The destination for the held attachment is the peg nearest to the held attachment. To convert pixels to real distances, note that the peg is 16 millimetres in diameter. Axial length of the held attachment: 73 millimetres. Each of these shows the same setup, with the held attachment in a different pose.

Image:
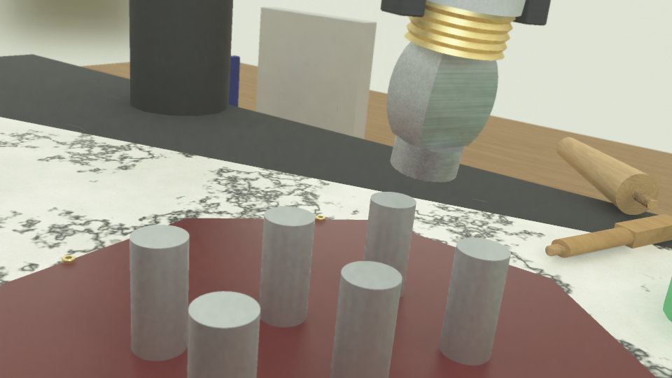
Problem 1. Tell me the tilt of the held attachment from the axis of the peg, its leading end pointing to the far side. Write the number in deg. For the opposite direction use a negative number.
5
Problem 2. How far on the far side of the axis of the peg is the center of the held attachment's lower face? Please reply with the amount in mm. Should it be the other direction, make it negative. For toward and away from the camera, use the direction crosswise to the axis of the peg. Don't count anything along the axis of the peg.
-1.3
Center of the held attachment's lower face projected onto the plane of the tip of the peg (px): (417, 204)
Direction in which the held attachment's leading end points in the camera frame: [-0.17, 0.89, 0.42]

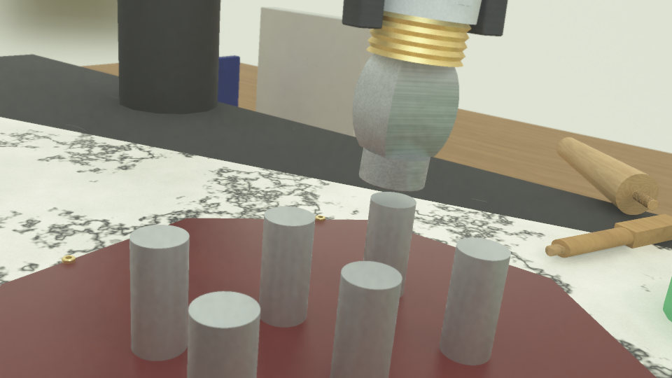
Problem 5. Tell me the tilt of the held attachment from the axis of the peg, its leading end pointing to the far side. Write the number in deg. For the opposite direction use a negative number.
-2
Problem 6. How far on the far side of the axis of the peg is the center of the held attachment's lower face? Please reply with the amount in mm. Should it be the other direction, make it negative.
-1.7
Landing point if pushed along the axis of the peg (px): (388, 200)
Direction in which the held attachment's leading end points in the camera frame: [-0.15, 0.94, 0.31]

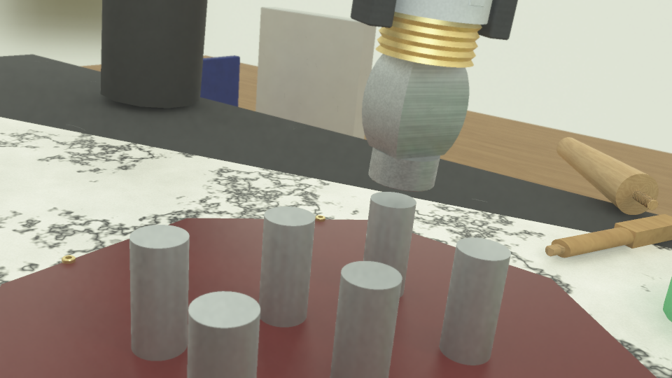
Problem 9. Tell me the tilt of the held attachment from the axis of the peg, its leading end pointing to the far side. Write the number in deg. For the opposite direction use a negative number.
1
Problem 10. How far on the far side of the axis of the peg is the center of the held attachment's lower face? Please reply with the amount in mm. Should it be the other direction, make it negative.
-1.3
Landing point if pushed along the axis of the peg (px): (398, 201)
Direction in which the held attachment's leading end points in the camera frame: [-0.14, 0.93, 0.35]

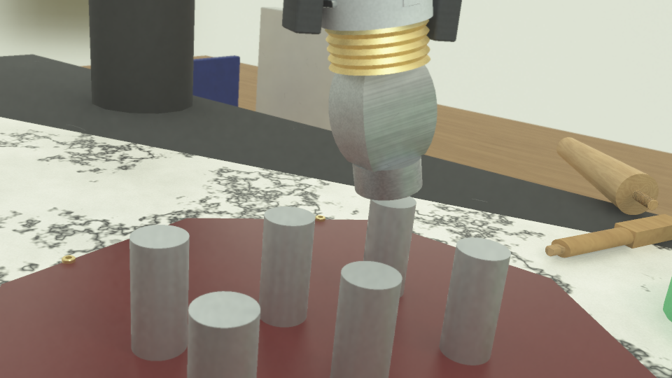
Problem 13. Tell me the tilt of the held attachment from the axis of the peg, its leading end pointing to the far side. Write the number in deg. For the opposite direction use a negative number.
5
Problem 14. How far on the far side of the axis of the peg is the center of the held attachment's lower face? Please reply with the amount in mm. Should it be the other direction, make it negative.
-6.1
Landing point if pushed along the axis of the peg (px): (386, 204)
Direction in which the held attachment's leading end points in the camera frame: [0.10, 0.91, 0.40]

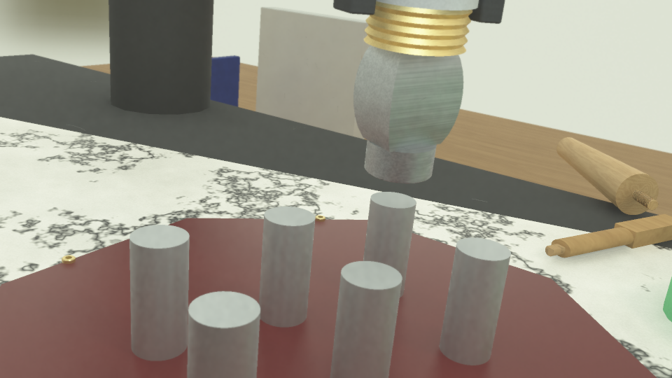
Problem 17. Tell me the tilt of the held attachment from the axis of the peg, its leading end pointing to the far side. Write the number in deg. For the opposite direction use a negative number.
5
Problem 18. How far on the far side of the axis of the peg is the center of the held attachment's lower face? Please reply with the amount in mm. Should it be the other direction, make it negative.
-4.7
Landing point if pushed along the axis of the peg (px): (393, 204)
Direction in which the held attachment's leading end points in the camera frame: [-0.08, 0.91, 0.41]

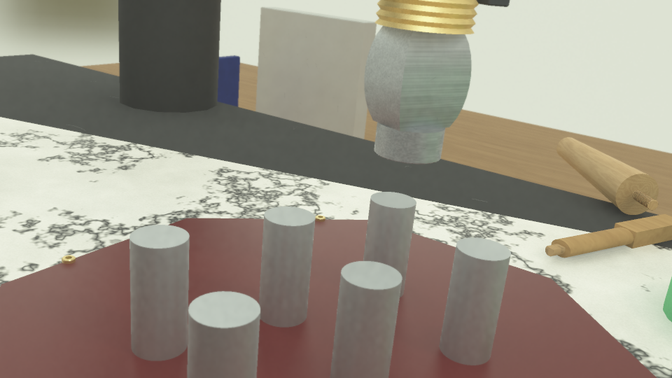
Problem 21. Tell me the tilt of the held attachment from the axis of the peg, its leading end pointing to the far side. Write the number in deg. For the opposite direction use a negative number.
0
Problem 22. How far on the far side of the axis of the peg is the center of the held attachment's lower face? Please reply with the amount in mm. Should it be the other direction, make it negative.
0.5
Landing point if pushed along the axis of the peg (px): (401, 200)
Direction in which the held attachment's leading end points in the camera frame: [-0.09, 0.94, 0.33]

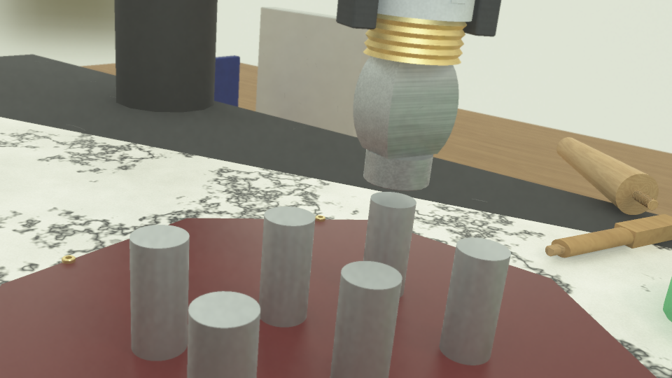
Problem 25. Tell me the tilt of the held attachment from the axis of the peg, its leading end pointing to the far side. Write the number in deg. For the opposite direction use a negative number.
0
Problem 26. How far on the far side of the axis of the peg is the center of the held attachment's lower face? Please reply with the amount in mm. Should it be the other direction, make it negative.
0.0
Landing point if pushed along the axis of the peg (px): (393, 199)
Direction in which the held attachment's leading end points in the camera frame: [-0.09, 0.94, 0.33]

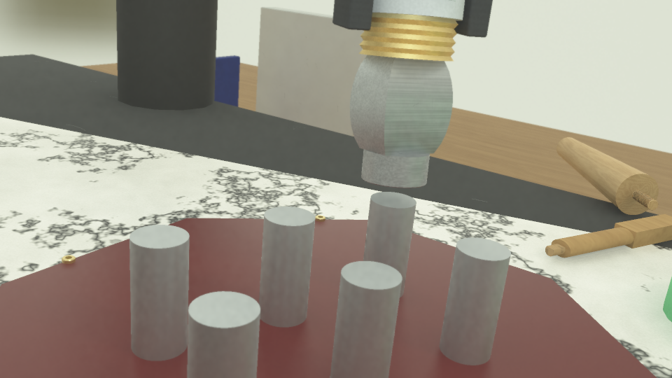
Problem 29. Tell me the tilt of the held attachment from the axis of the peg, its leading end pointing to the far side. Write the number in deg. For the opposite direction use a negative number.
-6
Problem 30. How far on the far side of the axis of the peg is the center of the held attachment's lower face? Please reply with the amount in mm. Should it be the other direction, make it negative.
1.7
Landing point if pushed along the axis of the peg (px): (391, 197)
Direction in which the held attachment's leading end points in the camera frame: [-0.08, 0.97, 0.23]
